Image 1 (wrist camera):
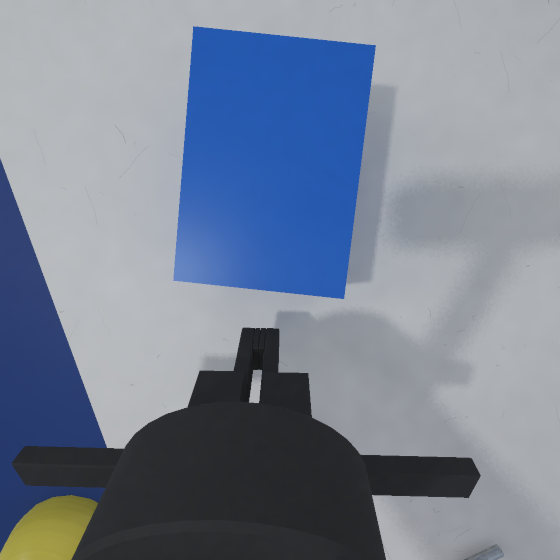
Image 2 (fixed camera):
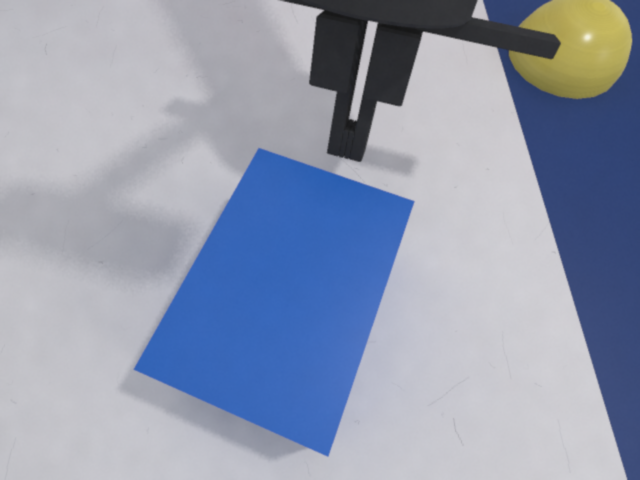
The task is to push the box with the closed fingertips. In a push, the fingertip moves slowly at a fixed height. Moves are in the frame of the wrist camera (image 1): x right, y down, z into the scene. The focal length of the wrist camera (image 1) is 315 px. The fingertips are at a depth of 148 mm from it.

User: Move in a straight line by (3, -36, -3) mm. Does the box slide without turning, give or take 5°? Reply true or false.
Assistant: true

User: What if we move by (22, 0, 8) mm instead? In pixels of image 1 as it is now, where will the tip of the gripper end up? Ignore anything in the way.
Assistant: (305, 335)

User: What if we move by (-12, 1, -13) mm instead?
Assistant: (231, 346)

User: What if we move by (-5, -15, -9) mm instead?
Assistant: (249, 308)

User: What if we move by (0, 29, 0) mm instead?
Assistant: (261, 398)

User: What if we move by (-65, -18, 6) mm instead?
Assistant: (129, 299)

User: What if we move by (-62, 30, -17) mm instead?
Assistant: (111, 417)
